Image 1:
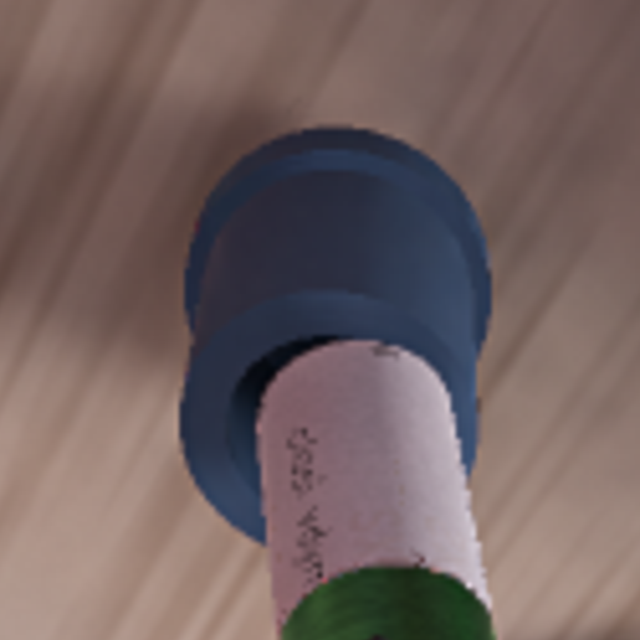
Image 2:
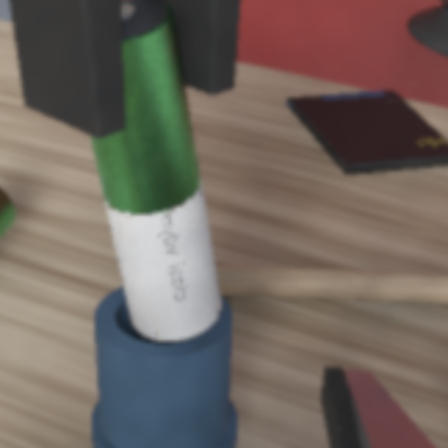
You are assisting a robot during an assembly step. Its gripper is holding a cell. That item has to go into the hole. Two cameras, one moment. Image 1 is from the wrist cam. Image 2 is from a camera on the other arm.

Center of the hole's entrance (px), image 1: (329, 432)
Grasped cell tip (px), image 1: (354, 421)
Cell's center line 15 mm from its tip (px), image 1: (369, 526)
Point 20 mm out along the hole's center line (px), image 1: (321, 546)
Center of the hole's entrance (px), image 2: (163, 315)
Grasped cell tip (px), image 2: (176, 310)
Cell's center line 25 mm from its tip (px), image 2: (156, 210)
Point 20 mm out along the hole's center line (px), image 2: (162, 231)
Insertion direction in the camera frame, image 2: [0.01, 0.80, 0.61]
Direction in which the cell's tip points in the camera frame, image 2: [0.16, 0.71, 0.68]
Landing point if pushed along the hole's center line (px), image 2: (176, 322)
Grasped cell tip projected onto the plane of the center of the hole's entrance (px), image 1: (354, 406)

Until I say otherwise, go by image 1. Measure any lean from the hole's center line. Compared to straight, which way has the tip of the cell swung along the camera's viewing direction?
Toward the camera

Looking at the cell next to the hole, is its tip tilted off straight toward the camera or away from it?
Its tip is tilted off toward the camera.

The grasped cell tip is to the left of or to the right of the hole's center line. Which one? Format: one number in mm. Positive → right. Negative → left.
2.3

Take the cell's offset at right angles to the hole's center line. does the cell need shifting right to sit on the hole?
no

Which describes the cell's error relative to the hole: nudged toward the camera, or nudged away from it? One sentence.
It's nudged toward the camera.

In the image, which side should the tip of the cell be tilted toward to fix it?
Right

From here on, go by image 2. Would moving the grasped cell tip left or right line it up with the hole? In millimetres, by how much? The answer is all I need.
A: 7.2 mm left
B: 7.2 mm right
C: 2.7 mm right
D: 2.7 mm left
D

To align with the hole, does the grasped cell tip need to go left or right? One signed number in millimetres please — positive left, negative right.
2.7
